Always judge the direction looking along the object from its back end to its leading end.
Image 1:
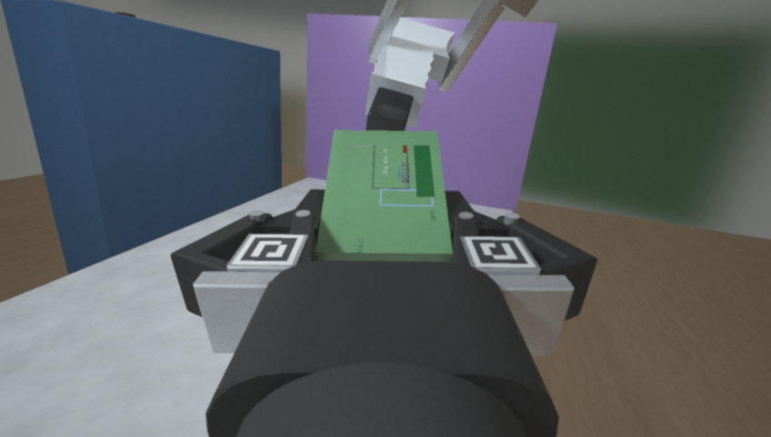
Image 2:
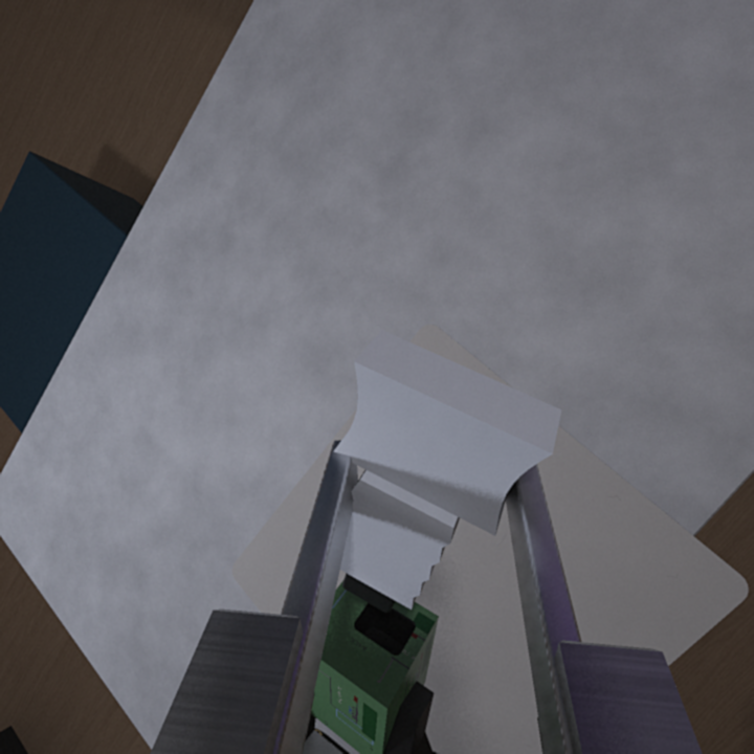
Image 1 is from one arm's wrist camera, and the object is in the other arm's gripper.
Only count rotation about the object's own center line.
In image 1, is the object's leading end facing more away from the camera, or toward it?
Toward
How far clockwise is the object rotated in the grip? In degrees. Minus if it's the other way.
18
